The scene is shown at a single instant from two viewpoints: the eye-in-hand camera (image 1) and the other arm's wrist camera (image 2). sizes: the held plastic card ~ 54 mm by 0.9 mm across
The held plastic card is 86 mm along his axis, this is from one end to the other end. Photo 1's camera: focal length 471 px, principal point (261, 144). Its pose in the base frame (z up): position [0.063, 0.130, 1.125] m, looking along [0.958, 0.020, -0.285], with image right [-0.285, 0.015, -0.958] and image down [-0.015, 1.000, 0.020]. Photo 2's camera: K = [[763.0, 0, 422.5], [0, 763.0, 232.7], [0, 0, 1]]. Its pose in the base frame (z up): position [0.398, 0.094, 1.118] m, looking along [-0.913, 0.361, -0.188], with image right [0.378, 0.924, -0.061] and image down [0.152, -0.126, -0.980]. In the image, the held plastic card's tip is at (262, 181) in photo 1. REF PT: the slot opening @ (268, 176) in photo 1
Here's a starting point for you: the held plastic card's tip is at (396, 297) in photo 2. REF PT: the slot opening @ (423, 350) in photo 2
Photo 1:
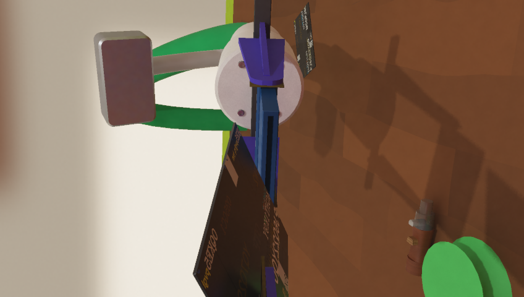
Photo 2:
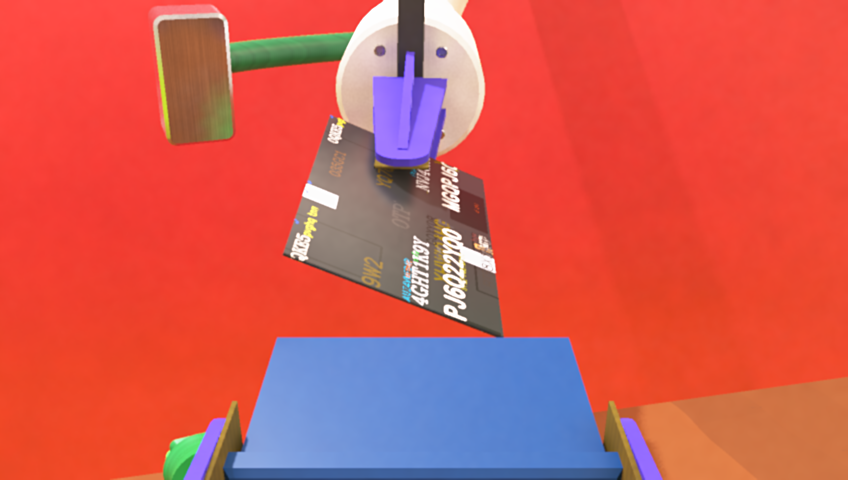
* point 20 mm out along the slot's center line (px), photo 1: (270, 200)
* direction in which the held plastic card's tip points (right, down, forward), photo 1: [0.05, -0.41, 0.91]
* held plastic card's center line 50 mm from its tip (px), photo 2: (403, 198)
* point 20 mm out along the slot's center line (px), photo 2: (423, 301)
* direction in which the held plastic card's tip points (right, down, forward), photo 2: [-0.01, 0.49, -0.87]
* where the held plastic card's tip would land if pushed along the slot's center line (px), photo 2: (393, 337)
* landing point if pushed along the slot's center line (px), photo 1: (261, 163)

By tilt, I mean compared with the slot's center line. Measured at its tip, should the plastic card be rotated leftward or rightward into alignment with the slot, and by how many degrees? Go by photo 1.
Leftward, 4°

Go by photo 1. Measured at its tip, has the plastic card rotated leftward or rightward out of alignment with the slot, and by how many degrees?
Rightward, 4°

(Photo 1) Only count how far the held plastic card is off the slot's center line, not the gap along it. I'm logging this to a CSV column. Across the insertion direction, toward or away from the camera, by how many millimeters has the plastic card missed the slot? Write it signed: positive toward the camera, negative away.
6.3

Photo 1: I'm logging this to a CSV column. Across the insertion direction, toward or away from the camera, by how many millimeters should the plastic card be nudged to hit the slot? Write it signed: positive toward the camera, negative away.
-6.3

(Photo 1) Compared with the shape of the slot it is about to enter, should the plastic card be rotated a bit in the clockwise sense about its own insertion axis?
Yes

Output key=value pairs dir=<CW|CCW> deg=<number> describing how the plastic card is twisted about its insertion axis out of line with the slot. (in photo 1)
dir=CCW deg=24

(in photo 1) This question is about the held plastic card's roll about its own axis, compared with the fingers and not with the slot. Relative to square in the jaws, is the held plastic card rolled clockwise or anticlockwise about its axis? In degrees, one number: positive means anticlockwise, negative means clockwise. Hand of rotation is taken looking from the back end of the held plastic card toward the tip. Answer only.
23

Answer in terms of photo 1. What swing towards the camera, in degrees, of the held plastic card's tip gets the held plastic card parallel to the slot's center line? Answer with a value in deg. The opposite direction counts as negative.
0

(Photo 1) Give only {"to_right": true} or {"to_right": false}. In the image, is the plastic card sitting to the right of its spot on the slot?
{"to_right": false}
